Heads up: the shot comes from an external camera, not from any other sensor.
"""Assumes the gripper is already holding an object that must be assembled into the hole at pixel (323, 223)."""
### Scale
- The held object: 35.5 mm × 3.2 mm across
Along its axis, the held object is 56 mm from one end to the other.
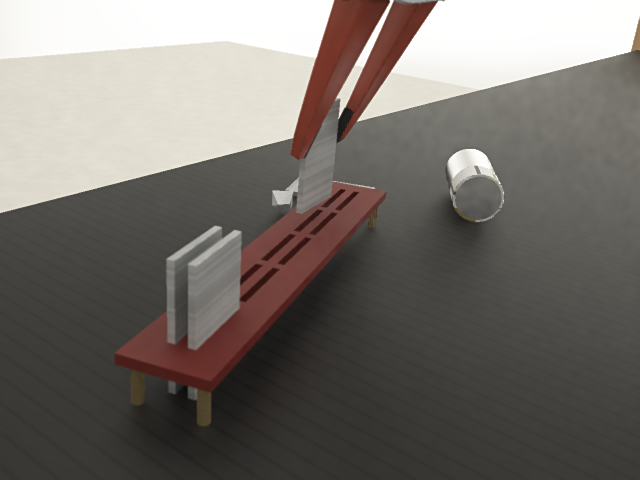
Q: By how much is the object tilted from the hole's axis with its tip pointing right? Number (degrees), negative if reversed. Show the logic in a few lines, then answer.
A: Tip at [314, 204]
30 mm back along its center line: [318, 151]
If it were straight, that would be at [318, 151]
The difference has a component of 0.7 px right
At about 1.87 px/mm, that's 0.7 / 1.87 = 0.4 mm
Its top leans asin(0.4 / 30) = 1° that way, so its tip points left
=> -1
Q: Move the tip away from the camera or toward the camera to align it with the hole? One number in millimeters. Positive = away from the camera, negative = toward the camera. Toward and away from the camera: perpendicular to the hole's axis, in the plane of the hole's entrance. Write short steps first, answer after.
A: Tip at [314, 204], hole at [323, 223]
Gap along the axis ≈ 6.2 mm
Pushed straight in, it lands at [313, 214]
Its miss has a component of 7.4 px away from the camera
Scale that way ≈ 0.67 px/mm
Offset = 7.4 / 0.67 = 11.0 mm
=> -11.0
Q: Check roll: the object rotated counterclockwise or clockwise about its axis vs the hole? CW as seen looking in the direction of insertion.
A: Clockwise
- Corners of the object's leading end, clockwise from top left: [296, 212], [326, 195], [331, 196], [301, 214]
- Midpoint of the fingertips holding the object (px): [317, 148]
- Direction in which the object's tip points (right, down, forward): [-0.08, 0.92, 0.39]
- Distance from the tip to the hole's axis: 12.6 mm
